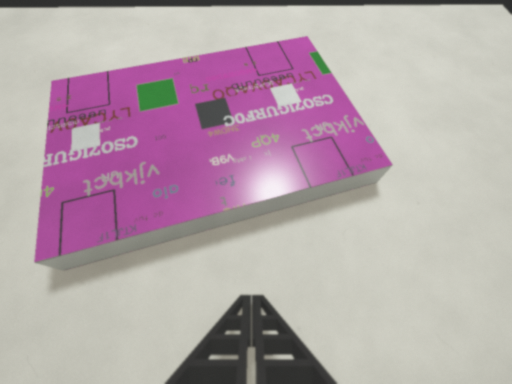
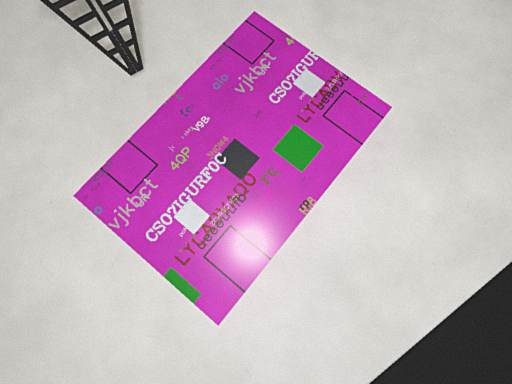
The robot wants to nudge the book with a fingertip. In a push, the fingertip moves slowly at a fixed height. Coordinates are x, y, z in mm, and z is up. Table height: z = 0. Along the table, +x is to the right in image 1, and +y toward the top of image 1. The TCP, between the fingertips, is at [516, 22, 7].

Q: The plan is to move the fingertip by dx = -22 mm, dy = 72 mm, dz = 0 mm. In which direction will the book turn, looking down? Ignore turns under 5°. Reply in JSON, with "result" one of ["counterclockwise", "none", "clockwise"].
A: {"result": "none"}
